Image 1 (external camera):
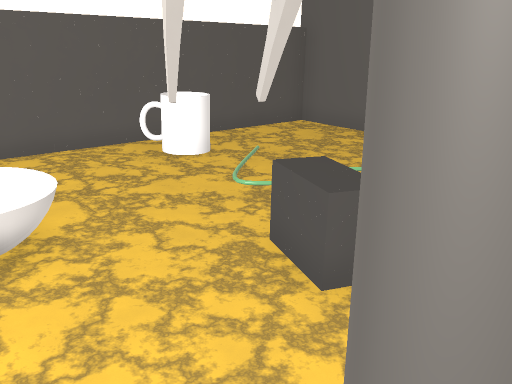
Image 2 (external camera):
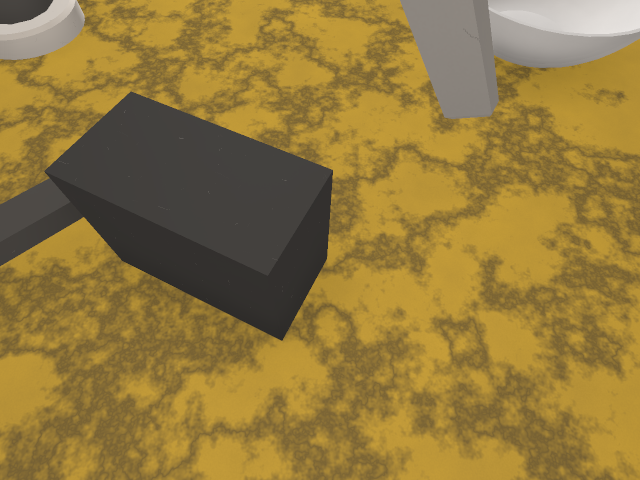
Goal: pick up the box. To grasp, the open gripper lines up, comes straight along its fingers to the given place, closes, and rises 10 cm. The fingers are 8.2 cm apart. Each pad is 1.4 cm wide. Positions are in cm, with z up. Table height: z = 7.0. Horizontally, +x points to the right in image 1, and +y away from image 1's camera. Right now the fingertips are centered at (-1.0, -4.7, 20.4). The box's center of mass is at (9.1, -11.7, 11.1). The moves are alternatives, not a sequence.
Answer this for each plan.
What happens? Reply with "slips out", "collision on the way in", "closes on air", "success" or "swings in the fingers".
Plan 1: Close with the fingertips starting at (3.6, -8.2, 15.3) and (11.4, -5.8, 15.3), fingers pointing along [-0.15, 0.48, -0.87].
success
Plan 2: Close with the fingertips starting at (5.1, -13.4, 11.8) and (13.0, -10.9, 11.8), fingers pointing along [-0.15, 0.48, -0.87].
success
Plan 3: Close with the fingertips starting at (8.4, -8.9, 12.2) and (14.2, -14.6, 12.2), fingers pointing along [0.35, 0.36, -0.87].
collision on the way in
